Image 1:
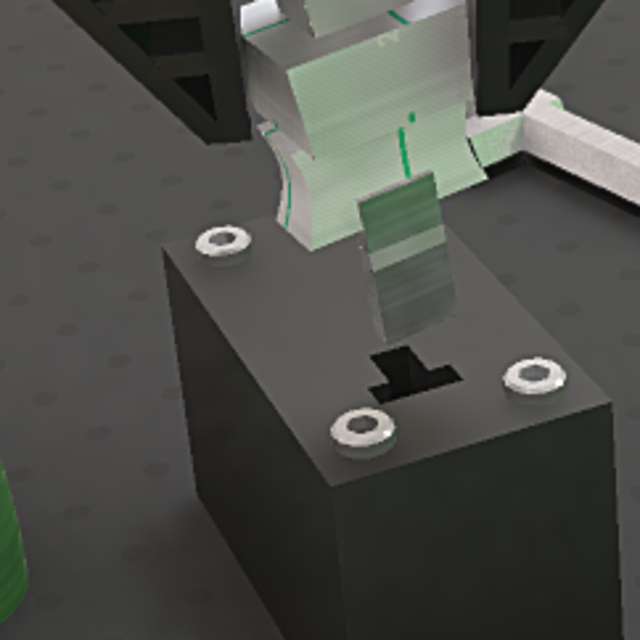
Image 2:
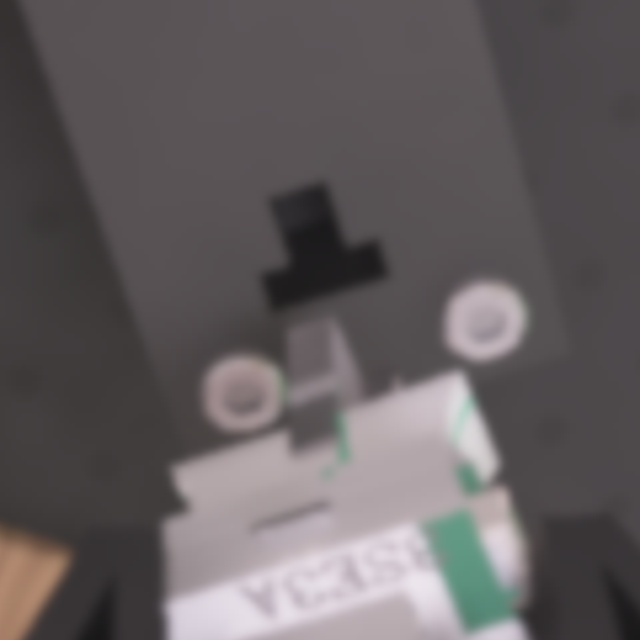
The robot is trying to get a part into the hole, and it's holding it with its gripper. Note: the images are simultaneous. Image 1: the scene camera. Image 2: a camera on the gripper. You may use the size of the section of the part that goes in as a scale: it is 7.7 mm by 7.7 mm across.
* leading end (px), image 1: (404, 314)
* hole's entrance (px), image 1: (404, 371)
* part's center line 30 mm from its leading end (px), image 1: (351, 33)
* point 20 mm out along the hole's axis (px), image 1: (388, 192)
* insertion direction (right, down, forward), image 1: [0.08, 0.89, 0.46]
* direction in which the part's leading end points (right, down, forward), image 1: [0.15, 0.86, 0.48]
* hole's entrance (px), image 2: (314, 243)
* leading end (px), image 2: (329, 366)
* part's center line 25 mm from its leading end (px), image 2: (340, 583)
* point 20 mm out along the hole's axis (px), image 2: (347, 381)
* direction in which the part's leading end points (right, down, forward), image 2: [0.08, -0.29, 0.95]
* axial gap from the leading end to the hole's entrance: 9.3 mm
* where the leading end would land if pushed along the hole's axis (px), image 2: (315, 303)
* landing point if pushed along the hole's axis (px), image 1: (411, 396)
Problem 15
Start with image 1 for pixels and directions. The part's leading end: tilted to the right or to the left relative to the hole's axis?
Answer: right
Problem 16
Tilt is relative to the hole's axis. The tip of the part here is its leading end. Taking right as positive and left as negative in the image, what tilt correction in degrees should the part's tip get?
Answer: -5°
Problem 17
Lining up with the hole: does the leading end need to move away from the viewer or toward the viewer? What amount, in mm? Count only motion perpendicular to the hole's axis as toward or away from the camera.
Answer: away, 4.8 mm
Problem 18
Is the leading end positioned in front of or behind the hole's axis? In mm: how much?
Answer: in front, 4.8 mm
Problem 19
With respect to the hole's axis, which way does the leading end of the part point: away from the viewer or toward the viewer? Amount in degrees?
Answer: away, 1°
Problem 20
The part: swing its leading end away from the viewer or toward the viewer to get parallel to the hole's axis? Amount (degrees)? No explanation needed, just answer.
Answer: toward, 1°
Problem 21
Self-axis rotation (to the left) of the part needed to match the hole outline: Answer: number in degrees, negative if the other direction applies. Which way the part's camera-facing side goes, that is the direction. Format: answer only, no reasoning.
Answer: 5
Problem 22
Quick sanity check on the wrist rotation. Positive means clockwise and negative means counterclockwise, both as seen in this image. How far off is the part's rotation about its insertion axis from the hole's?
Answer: -5°
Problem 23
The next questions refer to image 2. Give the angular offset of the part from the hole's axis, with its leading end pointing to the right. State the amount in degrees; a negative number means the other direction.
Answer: 5
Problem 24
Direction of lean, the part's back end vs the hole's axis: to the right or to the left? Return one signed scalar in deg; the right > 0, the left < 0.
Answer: -5
